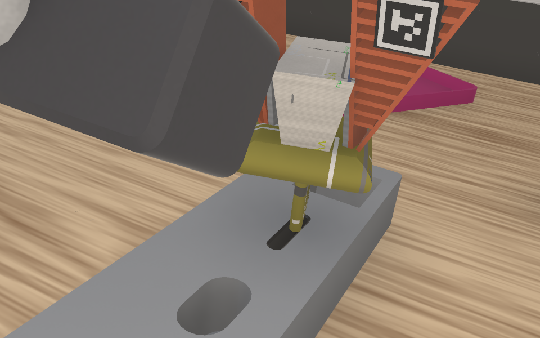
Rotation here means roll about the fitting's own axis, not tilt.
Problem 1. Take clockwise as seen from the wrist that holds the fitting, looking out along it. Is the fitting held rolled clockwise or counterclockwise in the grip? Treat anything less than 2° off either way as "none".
Counterclockwise

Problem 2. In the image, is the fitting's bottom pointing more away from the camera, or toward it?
Away

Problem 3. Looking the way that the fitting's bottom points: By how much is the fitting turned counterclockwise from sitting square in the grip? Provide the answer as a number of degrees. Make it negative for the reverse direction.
18
